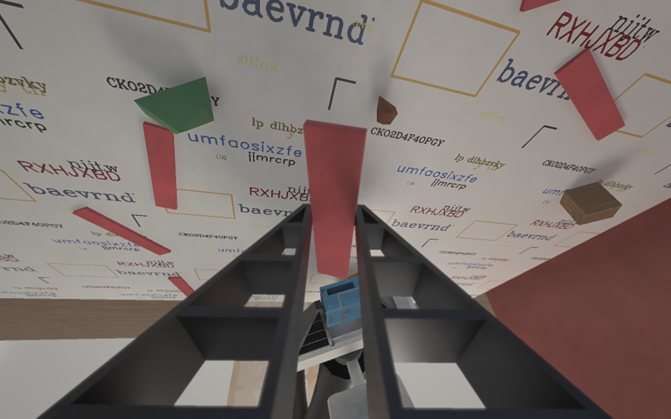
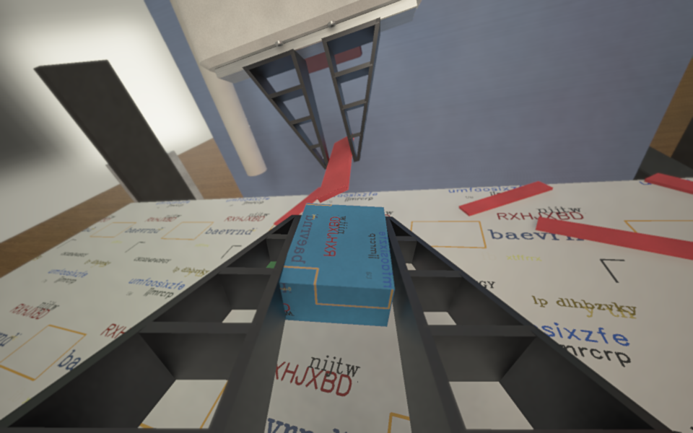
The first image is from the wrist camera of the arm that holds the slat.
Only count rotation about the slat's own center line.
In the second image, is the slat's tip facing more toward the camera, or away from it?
Toward
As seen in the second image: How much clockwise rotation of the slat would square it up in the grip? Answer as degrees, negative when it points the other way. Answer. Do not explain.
14
